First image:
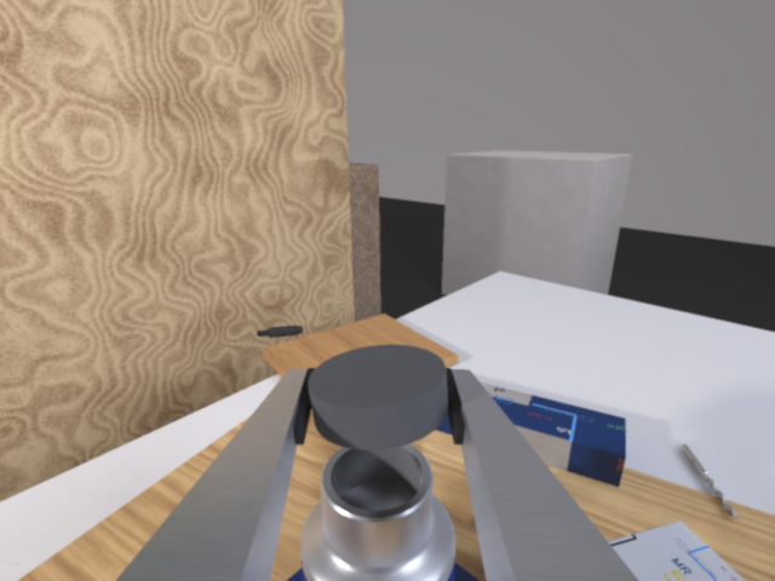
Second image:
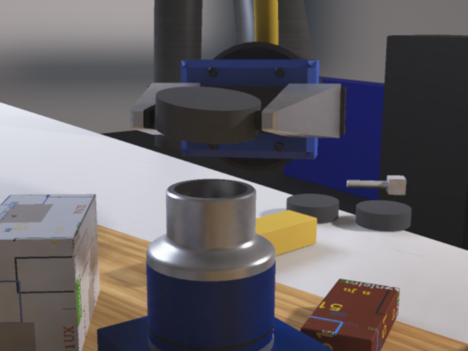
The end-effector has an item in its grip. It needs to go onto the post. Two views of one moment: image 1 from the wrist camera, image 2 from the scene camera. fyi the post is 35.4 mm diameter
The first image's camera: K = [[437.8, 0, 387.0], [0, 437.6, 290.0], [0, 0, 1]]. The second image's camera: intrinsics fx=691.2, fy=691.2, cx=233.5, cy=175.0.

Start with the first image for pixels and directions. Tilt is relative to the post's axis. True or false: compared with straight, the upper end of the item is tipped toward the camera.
False
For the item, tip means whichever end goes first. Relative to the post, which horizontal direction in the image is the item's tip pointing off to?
Right
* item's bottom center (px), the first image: [381, 409]
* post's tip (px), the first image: [376, 473]
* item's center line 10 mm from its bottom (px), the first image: [377, 378]
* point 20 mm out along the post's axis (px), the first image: [375, 420]
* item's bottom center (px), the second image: [206, 129]
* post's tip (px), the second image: [211, 188]
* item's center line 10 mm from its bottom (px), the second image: [208, 103]
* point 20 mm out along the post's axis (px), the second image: [210, 138]
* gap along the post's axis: 23.5 mm
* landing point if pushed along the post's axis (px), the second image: [206, 188]
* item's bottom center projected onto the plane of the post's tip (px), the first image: [382, 472]
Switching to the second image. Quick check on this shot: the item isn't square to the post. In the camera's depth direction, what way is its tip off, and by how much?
Away from the camera, 6°
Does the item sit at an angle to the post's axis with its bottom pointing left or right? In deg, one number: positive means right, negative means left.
-4
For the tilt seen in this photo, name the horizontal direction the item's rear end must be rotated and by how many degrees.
Left, 4°
